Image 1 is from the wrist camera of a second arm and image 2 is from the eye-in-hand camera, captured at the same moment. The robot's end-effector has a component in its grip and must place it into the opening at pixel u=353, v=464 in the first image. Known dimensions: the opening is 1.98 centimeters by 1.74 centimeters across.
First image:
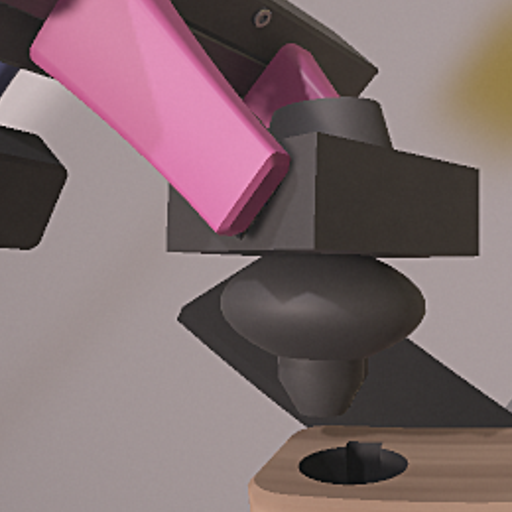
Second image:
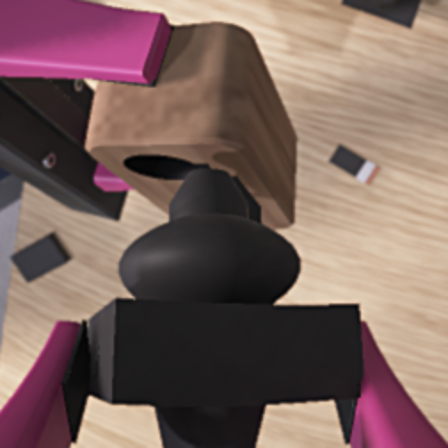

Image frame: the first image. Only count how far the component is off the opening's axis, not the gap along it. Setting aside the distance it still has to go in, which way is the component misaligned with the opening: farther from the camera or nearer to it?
Farther
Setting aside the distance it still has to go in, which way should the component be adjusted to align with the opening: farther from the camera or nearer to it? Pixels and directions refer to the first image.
Nearer
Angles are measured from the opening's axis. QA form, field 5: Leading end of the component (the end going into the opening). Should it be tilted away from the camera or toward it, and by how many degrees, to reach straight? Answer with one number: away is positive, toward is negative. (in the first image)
4.8°
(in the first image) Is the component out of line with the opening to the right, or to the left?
left
